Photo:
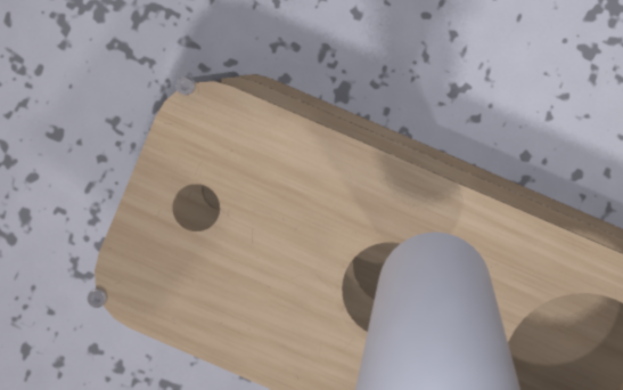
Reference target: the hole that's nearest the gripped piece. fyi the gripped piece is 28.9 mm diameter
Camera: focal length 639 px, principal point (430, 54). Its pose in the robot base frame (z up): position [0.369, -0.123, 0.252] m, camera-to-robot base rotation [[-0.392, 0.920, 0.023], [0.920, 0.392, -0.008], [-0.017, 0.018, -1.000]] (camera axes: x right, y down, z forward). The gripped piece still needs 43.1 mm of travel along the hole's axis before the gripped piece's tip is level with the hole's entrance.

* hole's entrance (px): (389, 291)
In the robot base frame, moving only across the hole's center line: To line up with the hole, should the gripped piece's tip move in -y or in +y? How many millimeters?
-y, 7 mm
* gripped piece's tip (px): (435, 288)
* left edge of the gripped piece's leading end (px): (378, 281)
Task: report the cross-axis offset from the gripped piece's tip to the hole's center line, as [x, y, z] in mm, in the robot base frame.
[22.1, -7.0, 0.0]
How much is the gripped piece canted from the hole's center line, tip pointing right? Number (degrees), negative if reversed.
-1
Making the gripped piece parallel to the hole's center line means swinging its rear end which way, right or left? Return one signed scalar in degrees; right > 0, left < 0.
-1
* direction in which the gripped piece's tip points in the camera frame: [0.00, -0.02, 1.00]
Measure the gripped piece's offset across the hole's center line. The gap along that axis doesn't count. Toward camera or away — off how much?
19 mm toward the camera.
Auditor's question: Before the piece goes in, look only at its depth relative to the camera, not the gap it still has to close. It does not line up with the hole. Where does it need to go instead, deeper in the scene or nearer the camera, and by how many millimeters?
Deeper in the scene, 19 mm
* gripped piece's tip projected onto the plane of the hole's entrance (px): (436, 237)
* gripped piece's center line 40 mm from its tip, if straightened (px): (432, 369)
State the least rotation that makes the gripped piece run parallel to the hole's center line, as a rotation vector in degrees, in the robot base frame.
[1, 1, 0]
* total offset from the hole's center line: 23 mm
